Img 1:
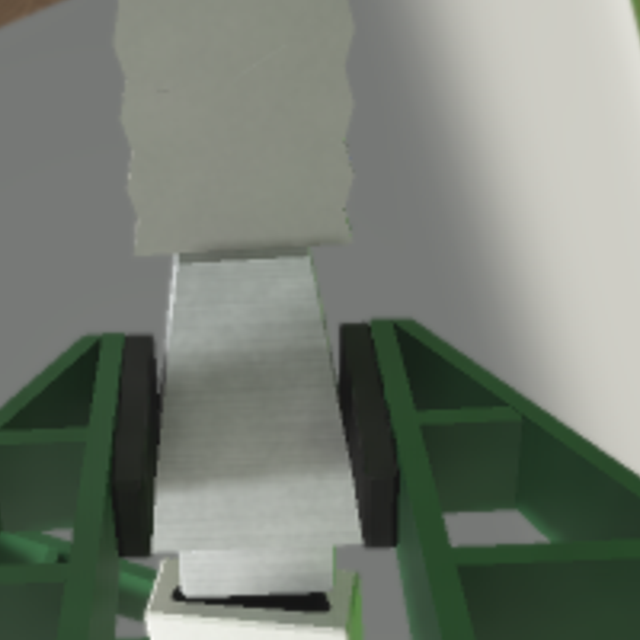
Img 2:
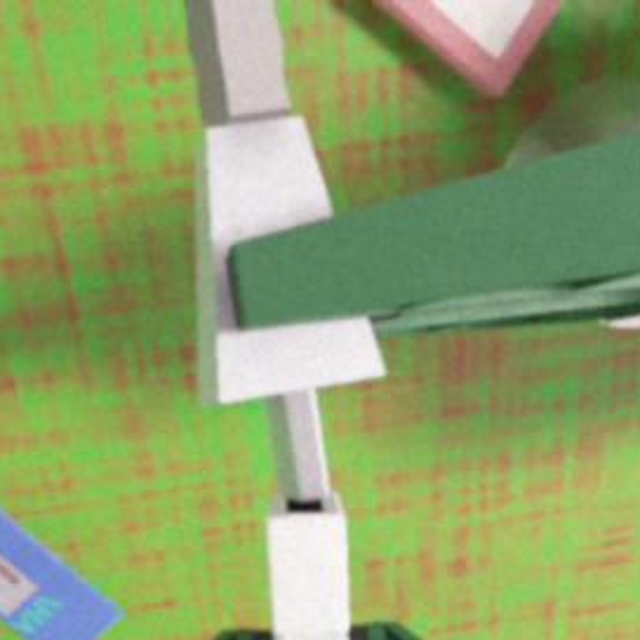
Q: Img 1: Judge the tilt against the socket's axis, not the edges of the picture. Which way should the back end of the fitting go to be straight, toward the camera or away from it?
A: Toward the camera, by 5°.
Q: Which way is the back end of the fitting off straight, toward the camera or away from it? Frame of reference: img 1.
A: Away from the camera, by 5°.
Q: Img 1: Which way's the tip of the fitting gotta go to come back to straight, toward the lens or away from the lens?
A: Away
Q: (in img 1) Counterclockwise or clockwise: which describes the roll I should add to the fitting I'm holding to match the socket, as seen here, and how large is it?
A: Clockwise, 13°.
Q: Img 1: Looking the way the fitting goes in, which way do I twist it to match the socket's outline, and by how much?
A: Clockwise, 13°
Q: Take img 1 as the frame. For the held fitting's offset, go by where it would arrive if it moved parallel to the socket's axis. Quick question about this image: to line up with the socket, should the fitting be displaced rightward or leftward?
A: It should be displaced leftward.
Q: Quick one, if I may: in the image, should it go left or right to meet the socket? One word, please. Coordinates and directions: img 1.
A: left
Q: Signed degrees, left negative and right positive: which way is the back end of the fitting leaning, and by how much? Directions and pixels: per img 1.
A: +4°
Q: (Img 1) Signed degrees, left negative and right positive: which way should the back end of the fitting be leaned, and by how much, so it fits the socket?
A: -4°
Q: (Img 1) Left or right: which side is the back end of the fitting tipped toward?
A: Right
